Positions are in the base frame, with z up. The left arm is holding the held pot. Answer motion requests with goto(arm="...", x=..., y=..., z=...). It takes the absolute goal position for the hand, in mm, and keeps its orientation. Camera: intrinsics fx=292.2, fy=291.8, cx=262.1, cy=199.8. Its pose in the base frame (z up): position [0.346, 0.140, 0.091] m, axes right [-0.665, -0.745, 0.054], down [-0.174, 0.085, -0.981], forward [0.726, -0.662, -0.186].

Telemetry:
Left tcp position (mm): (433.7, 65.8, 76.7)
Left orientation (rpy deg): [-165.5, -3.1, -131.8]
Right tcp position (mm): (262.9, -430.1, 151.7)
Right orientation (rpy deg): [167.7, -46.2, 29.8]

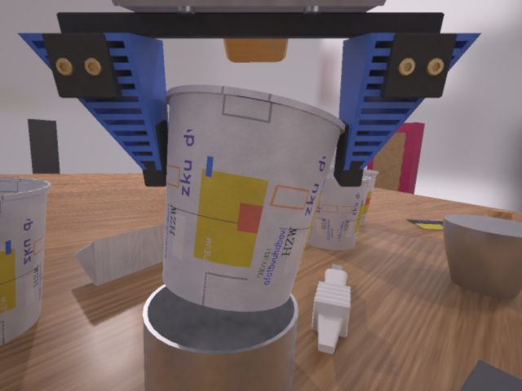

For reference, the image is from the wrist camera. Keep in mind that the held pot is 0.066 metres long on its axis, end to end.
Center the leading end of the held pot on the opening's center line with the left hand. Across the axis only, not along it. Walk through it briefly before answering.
Now at (433.7, 65.8, 76.7)
Move by (-2.3, 3.6, 0.0)
x: 433.7 - 2.3 = 431.4
y: 65.8 + 3.6 = 69.4
z: 76.7 + 0.0 = 76.7
Final answer: goto(arm="left", x=431.4, y=69.4, z=76.7)
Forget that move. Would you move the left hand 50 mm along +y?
goto(arm="left", x=433.7, y=115.8, z=76.7)
